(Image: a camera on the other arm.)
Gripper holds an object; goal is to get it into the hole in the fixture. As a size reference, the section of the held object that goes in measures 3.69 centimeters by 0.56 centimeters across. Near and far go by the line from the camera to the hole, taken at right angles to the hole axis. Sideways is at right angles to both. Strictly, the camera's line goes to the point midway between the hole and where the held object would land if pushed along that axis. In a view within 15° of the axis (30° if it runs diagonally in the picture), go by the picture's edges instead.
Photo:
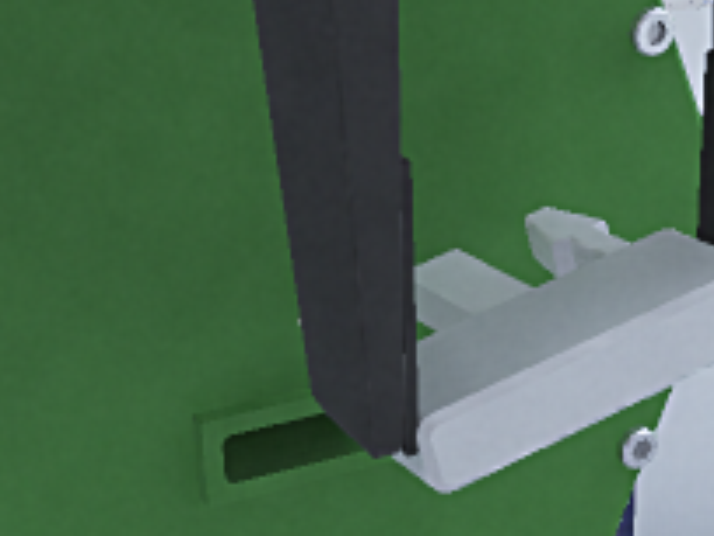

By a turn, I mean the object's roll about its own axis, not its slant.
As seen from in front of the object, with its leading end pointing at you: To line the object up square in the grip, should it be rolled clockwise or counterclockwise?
Counterclockwise
